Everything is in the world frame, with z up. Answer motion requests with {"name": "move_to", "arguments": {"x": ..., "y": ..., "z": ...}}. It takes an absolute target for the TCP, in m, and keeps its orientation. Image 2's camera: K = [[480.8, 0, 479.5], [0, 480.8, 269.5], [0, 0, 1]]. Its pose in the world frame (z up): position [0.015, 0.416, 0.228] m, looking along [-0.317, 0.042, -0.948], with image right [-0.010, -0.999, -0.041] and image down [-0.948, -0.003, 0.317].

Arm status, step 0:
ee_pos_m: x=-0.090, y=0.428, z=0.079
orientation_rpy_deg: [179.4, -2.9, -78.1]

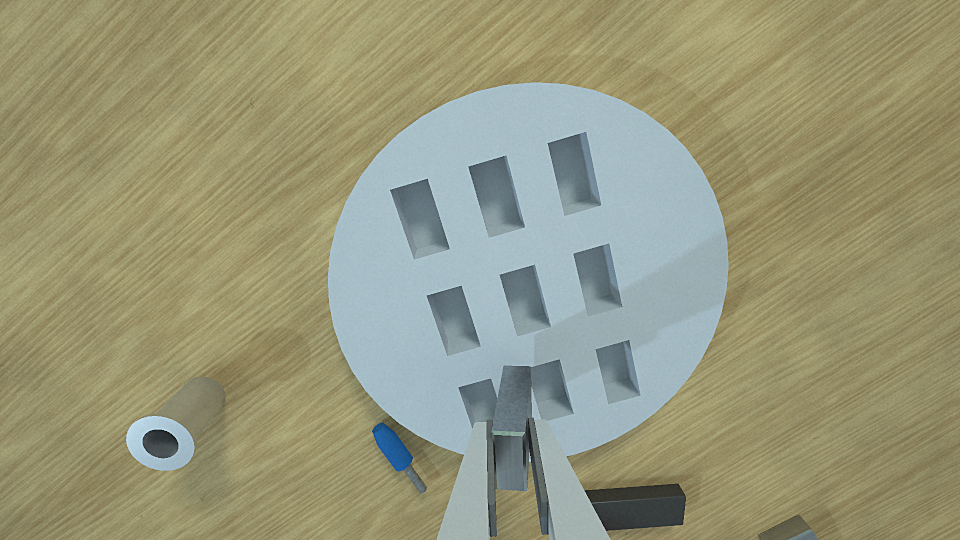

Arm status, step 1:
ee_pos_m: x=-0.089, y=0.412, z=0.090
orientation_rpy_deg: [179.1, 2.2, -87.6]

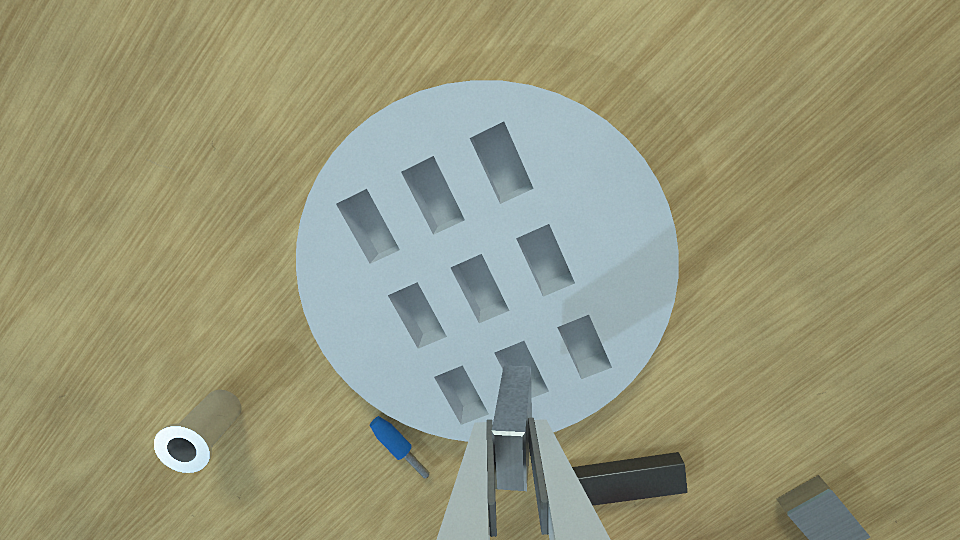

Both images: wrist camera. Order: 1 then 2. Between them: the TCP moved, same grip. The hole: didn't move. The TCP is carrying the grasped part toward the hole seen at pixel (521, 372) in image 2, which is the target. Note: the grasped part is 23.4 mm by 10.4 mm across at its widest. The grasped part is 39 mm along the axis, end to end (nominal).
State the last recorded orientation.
[179.1, 2.2, -87.6]

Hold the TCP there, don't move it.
{"name": "move_to", "arguments": {"x": -0.089, "y": 0.412, "z": 0.090}}
